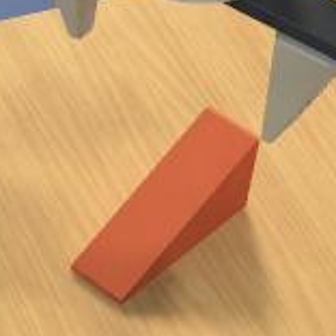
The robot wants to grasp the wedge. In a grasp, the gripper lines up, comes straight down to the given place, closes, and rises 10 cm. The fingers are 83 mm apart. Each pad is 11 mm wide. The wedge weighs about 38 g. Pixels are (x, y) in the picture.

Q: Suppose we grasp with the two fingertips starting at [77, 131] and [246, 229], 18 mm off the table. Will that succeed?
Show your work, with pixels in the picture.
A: Way in: clear.
The fingers overlap it by 11 mm from their tips.
Width at the pads: 25 mm
Once gripped, the pads press on it head-on.
Weight: about 38 g
Center of mass: [181, 200], 0 mm horizontally from the middle of where it's gripped
The pads can hold that.
Answer: Yes.
